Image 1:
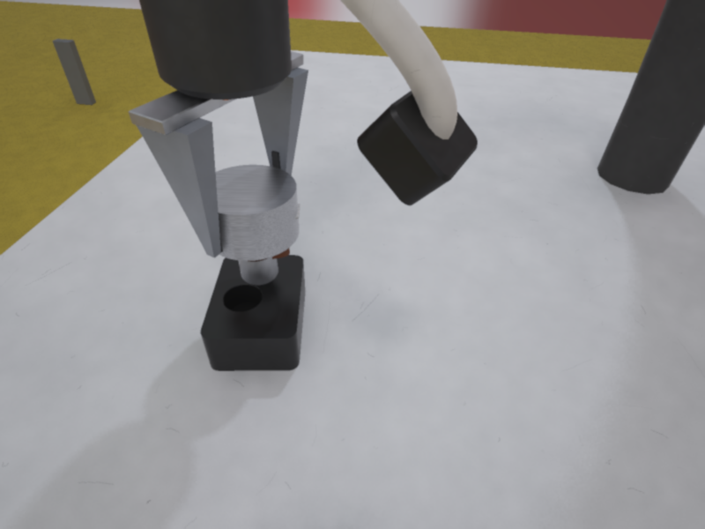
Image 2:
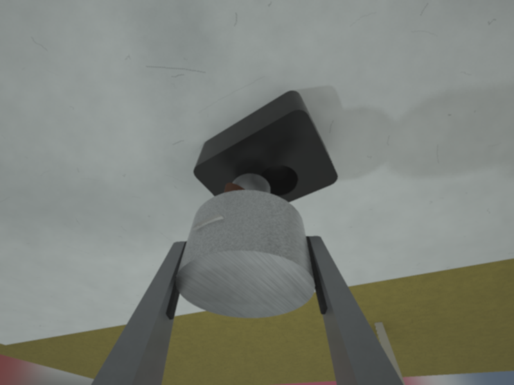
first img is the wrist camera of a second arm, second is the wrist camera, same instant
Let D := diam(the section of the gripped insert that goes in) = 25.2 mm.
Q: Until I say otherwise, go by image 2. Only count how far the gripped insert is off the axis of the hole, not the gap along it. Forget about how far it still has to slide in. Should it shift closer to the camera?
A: No
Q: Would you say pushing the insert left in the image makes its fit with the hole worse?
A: Yes
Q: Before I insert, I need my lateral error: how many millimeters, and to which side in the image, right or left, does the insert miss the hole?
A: 18.4 mm, left
